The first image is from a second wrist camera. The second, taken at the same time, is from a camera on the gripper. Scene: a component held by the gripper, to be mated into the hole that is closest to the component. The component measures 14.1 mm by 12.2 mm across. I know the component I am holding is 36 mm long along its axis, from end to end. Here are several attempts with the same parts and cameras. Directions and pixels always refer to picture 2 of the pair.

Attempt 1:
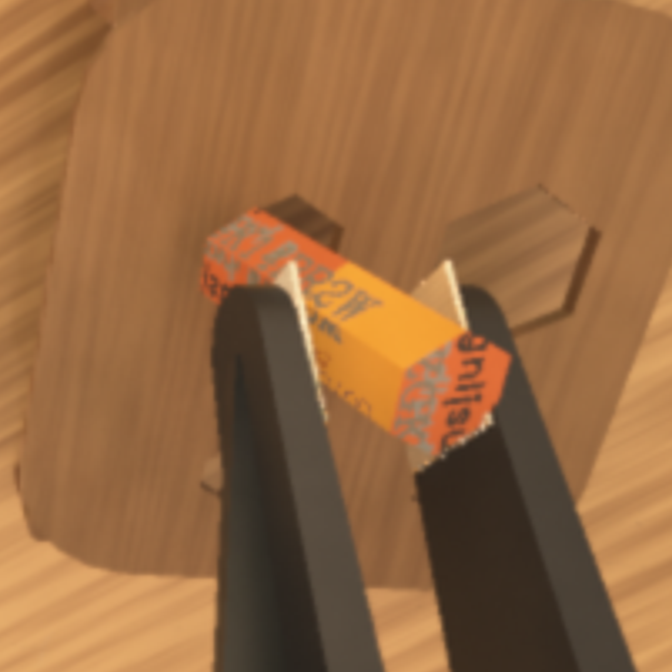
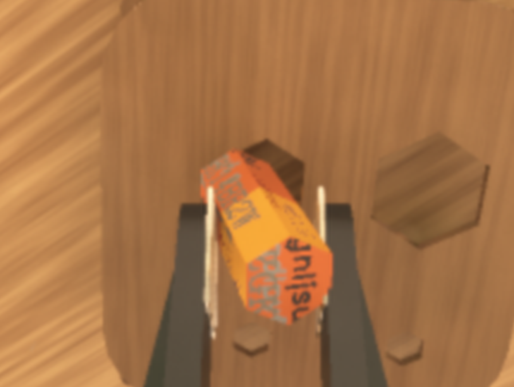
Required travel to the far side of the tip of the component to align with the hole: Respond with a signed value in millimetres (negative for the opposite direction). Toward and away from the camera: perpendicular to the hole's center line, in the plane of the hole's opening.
-0.3

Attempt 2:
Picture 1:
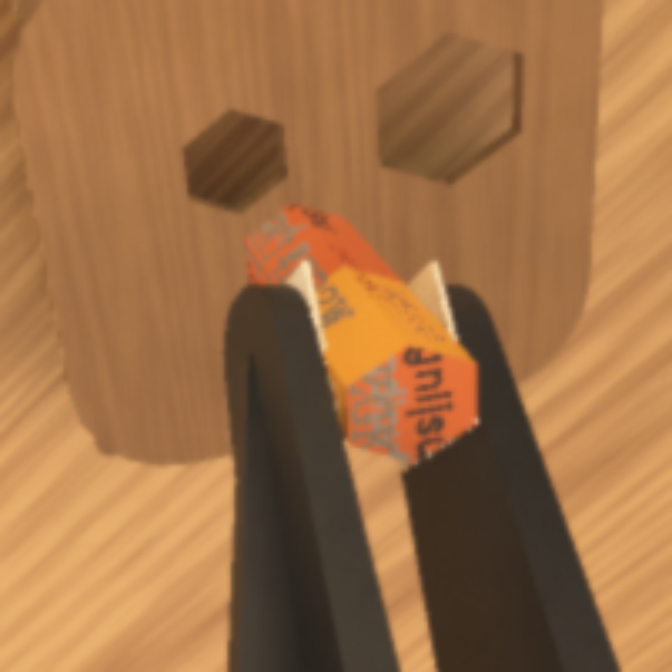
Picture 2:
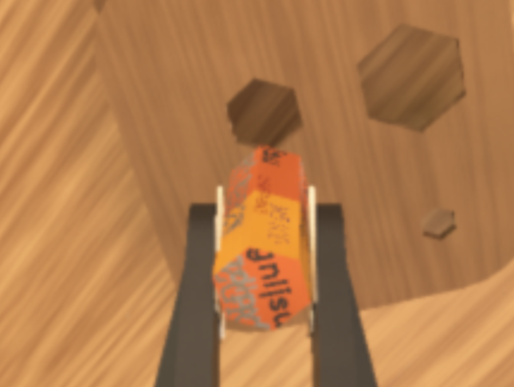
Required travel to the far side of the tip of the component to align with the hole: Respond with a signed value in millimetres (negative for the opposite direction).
-3.9

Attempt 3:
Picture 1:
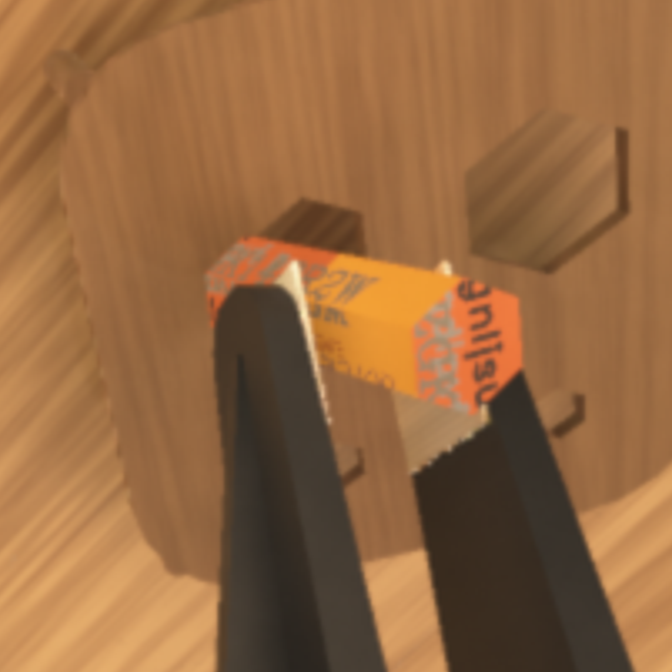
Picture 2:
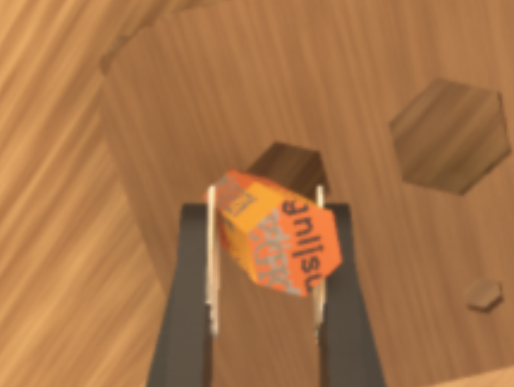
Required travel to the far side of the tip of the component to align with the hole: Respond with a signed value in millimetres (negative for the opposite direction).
-3.0
